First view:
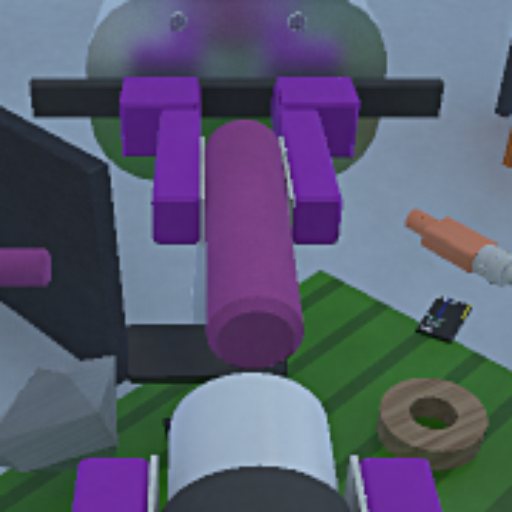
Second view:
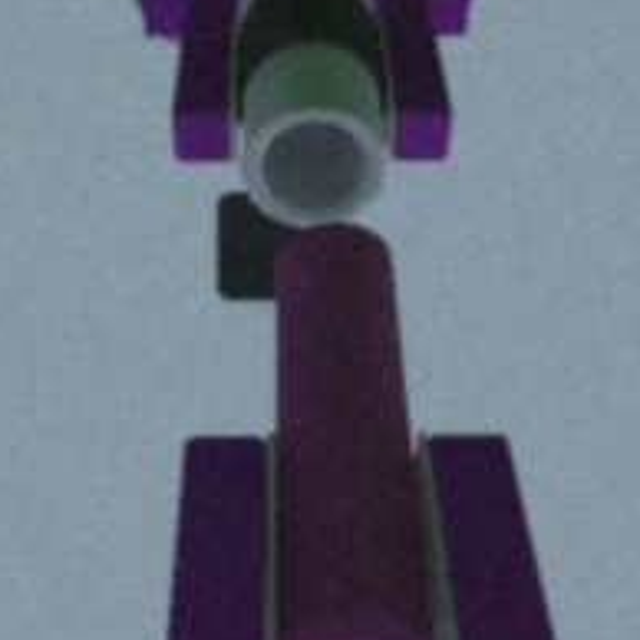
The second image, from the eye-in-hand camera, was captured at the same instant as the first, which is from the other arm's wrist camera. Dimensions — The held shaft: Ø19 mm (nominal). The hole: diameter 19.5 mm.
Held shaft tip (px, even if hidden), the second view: (334, 256)
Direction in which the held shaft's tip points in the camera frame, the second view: [-0.01, -0.77, 0.64]
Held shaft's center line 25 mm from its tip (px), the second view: (340, 374)
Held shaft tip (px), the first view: (255, 341)
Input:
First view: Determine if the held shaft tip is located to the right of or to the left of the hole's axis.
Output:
Right
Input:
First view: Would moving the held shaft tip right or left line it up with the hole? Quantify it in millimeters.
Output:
2.4 mm left
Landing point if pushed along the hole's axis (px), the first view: (263, 437)
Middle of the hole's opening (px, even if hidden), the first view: (248, 430)
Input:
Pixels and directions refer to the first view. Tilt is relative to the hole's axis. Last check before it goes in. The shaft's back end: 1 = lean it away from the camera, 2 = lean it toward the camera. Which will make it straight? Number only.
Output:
1
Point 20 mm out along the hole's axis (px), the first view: (244, 355)
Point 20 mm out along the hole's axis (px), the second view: (317, 240)
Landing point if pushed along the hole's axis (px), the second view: (328, 163)
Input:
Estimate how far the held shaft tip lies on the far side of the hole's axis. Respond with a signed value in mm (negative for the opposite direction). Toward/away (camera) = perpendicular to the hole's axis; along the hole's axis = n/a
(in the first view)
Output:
1.9
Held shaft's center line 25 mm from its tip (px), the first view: (250, 261)
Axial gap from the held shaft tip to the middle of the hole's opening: 26.2 mm
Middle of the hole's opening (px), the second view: (314, 171)
